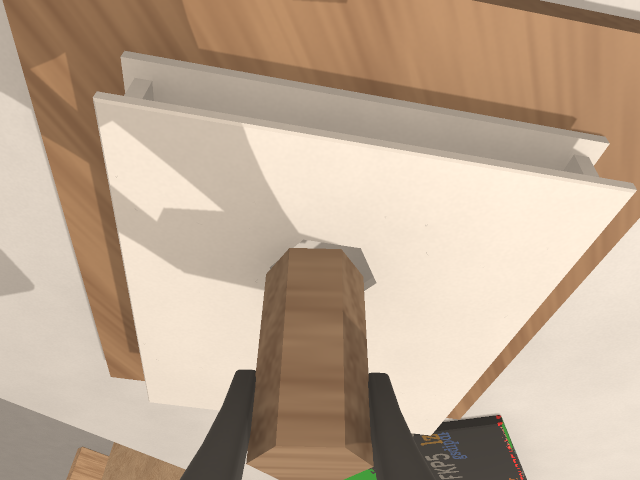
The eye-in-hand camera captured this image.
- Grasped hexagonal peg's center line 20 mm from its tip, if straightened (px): (308, 363)
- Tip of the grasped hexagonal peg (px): (314, 275)
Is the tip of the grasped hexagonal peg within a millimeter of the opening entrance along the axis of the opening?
Yes
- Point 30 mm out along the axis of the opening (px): (315, 417)
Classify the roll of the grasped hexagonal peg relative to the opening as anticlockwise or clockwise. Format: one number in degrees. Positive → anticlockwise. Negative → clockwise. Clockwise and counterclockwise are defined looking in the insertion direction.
8
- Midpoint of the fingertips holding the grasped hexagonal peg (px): (311, 384)
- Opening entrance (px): (323, 275)
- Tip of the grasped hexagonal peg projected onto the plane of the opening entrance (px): (315, 272)
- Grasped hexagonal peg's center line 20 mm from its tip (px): (312, 366)
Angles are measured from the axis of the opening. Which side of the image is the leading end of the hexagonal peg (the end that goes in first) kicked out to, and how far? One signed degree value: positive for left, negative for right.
2°
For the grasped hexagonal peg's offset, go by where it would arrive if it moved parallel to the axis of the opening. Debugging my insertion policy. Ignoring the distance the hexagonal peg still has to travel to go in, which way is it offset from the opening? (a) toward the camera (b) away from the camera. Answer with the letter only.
a
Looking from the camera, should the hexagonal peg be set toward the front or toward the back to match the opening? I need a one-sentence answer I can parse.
It should be set toward the back.
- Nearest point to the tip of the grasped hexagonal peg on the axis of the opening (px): (323, 278)
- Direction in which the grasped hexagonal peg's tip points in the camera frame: [0.01, -0.76, 0.65]
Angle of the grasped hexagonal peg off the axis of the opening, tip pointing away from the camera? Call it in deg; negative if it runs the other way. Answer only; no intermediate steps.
-3
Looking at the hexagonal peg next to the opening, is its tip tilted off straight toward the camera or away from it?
Its tip is tilted off toward the camera.
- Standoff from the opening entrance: 0.7 mm
